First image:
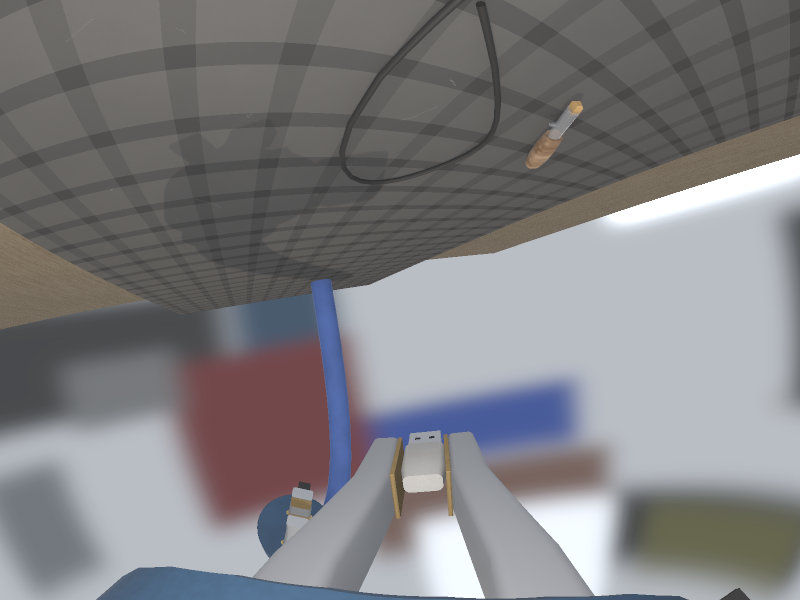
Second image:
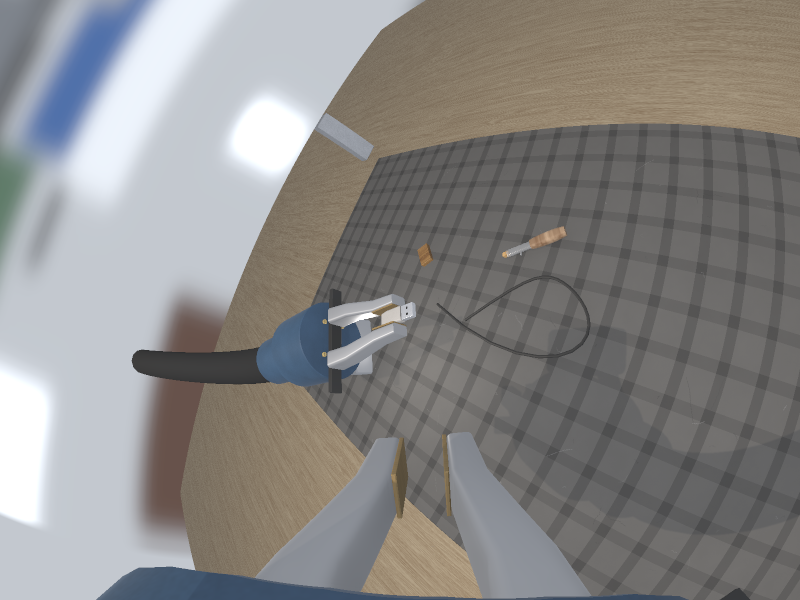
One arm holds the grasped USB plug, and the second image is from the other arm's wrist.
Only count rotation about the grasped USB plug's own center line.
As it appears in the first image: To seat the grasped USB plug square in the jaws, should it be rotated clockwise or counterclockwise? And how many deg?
clockwise, 1°
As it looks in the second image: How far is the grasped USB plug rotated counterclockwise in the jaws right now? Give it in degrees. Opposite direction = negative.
-1
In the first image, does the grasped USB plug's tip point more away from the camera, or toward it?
away
